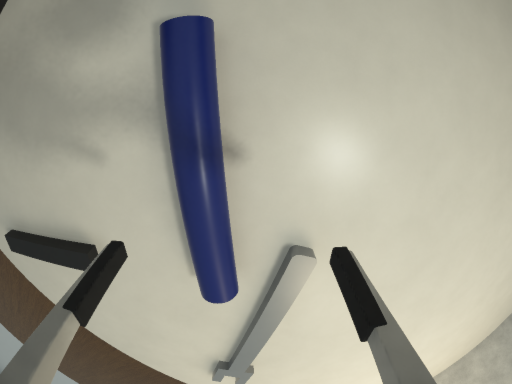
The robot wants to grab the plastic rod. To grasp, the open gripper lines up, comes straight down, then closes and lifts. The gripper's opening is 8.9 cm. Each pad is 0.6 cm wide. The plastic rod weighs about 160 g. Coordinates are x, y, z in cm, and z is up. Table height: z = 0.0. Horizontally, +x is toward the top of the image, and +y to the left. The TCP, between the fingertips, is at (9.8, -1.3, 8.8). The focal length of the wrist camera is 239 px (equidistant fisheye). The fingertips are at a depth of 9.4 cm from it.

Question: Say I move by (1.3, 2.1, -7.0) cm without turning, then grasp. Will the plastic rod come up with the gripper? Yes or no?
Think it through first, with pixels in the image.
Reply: Open fingertips: (141, 173) and (270, 173)
Their height above the table: 1.8 cm
Way in: clear.
The fingers overlap it by 1.5 cm from their tips.
Width at the pads: 3.3 cm
Once gripped, the pads press on it about 5° from head-on.
Weight: about 160 g
Center of mass: (200, 179), 0.6 cm horizontally from the middle of where it's gripped
The pads can hold that.
Answer: Yes
